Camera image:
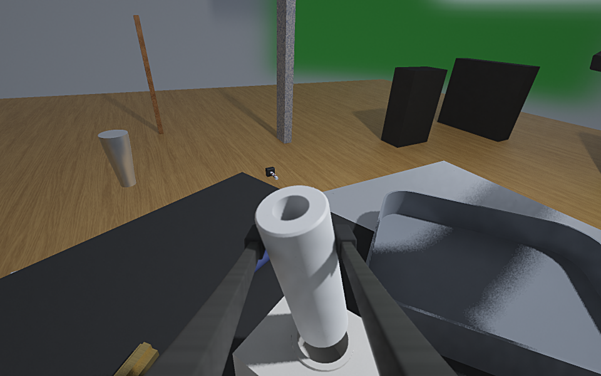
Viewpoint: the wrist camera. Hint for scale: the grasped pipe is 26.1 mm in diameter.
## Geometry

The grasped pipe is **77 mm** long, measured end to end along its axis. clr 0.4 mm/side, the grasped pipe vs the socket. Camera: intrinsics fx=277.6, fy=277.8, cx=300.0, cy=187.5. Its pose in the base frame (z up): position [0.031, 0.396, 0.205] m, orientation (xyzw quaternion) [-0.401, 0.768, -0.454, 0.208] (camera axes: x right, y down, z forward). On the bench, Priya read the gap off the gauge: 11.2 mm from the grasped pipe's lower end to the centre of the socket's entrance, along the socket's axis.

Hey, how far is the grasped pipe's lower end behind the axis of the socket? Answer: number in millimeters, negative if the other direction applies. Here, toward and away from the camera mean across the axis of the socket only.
1.3

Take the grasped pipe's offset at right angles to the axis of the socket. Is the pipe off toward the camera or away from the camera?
away from the camera

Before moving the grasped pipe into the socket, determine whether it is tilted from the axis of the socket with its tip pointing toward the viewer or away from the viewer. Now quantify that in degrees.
Away, 9.2 deg

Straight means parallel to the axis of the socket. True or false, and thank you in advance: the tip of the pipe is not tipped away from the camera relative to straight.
False

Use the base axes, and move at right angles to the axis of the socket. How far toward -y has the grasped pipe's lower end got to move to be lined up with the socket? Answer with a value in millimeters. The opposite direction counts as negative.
-0.1

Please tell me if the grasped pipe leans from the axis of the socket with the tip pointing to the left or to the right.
Right

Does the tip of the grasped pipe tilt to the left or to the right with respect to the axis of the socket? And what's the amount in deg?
Right, 11.7 deg

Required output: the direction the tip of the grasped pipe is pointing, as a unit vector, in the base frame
[-0.04, -0.25, -0.97]

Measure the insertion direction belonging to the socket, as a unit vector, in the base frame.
[0.00, 0.00, -1.00]
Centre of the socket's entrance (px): [322, 336]
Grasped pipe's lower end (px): [322, 320]
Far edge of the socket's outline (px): [325, 314]
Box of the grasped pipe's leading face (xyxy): [297, 296, 348, 347]
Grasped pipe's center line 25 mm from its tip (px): [314, 292]
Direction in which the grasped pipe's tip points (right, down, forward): [0.19, 0.79, 0.59]
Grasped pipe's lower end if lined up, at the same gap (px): [324, 323]
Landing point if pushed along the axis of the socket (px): [320, 333]
